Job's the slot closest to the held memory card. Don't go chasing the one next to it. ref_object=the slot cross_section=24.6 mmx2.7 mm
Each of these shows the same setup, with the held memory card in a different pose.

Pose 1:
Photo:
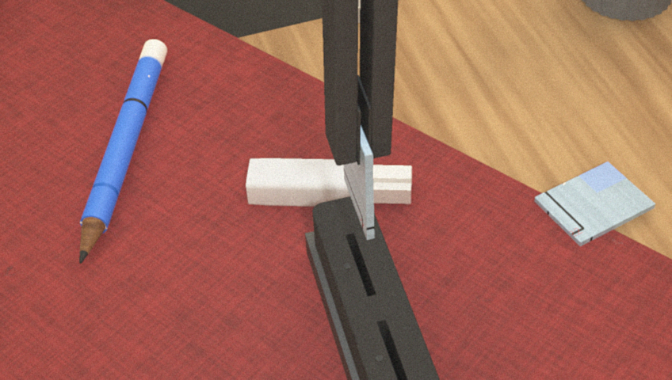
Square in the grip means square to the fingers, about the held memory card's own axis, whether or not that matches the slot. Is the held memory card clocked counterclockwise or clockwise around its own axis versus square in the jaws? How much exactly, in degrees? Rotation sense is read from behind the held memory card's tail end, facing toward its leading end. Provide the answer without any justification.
0.0°

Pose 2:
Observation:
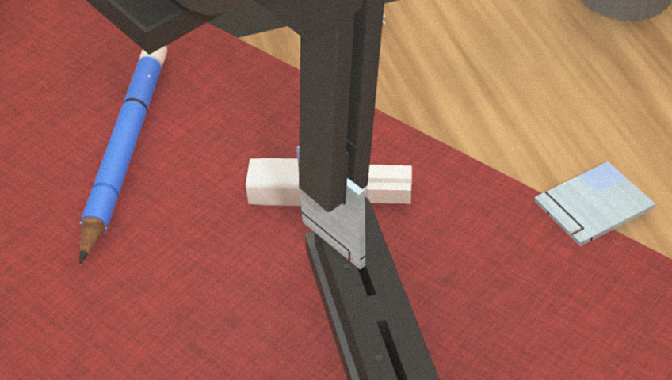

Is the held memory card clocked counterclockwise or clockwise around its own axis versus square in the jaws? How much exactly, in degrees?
0.0°

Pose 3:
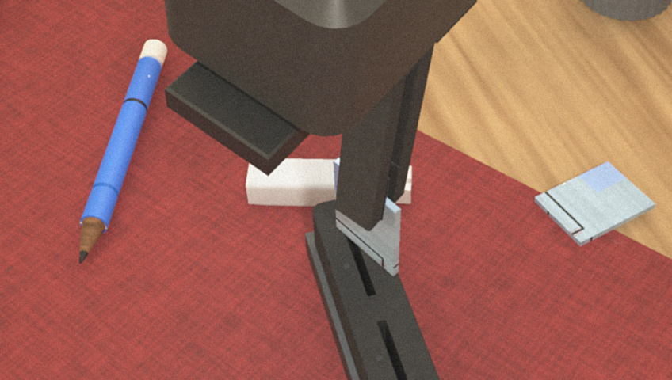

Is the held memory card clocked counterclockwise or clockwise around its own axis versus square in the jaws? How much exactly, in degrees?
clockwise, 9.7°

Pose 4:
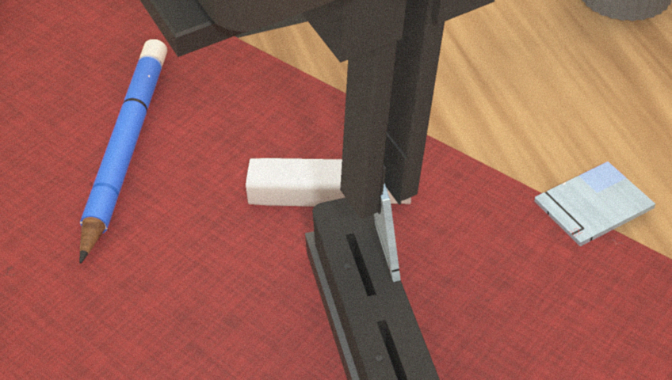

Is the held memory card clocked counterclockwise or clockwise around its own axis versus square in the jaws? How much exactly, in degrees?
clockwise, 19.1°

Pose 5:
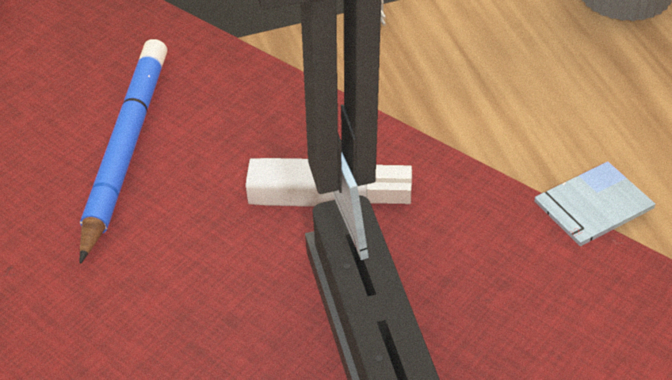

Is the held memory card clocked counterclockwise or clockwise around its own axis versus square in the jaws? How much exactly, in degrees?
counterclockwise, 3.7°

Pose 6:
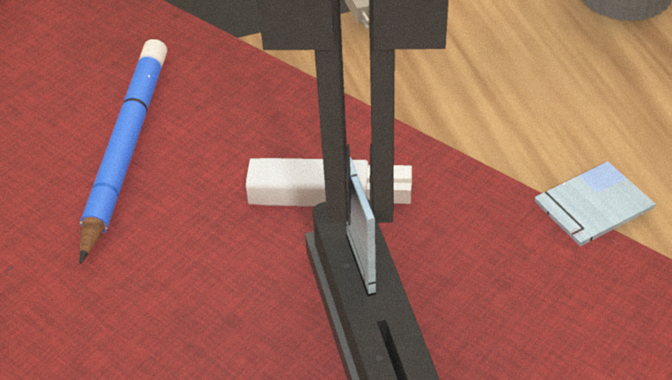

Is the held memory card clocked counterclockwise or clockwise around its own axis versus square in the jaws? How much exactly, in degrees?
counterclockwise, 16.6°

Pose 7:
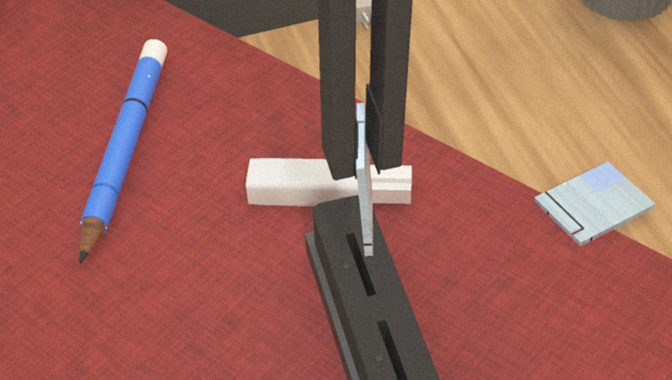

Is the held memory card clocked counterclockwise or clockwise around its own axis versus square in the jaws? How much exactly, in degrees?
clockwise, 15.6°

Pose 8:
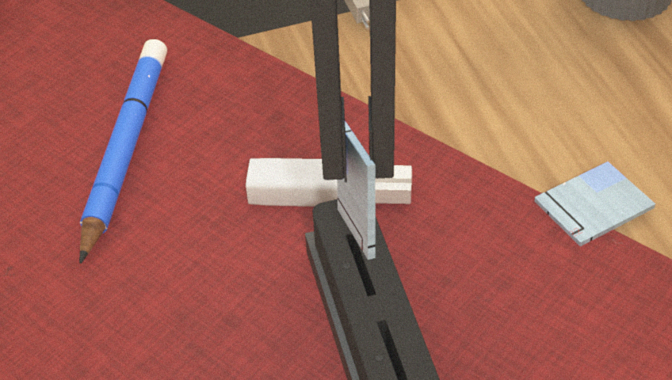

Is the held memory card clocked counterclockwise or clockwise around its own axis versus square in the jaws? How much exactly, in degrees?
counterclockwise, 20.0°
